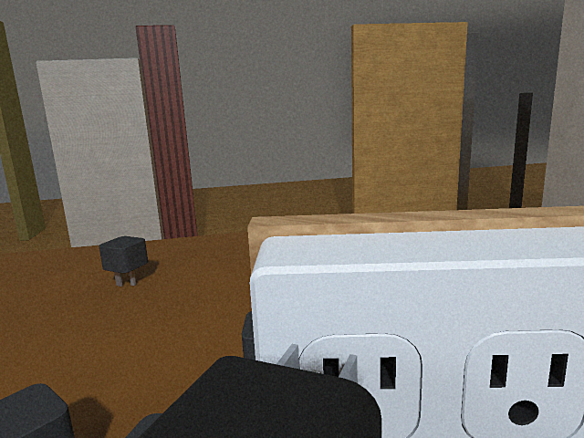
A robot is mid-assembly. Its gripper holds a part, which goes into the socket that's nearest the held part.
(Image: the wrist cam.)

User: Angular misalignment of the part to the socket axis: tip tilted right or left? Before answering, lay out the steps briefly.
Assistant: Tip at (325, 383)
10 mm back along its center line: (308, 413)
If it were straight, that would be at (327, 416)
The difference has a component of 18.0 px left
At about 5.23 px/mm, that's 18.0 / 5.23 = 3.4 mm
Its rear end leans asin(3.4 / 10) = 20° that way, so its tip points right
=> Right
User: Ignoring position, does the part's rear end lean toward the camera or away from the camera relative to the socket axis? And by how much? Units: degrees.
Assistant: Toward, 3°
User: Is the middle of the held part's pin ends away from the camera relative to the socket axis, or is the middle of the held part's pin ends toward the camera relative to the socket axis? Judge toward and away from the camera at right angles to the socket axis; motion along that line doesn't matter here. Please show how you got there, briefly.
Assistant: Tip at (325, 383), socket at (359, 393)
Gap along the axis ≈ 5.5 mm
Pushed straight in, it lands at (324, 367)
Its miss has a component of 28.7 px toward the camera
Scale that way ≈ 3.82 px/mm
Offset = 28.7 / 3.82 = 7.5 mm
=> Toward
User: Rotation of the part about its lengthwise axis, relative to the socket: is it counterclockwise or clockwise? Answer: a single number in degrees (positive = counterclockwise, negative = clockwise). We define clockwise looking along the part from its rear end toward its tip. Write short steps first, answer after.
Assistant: Across its tip, its midline runs from (294, 376) to (357, 390)
Matched to the socket, that would run from (294, 376) to (357, 390)
So it's rolled about 0°
=> 0
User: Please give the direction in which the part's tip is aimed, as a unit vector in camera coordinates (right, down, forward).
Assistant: [0.38, -0.24, 0.89]
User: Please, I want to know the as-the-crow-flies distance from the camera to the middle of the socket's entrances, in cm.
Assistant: 10.6 cm
